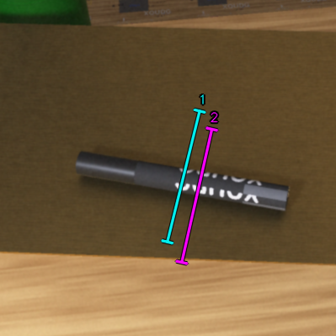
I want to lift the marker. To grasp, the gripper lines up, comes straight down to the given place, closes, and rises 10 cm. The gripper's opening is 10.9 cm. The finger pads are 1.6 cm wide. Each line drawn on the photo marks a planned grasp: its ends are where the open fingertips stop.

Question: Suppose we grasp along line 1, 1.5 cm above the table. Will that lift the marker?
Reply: No.
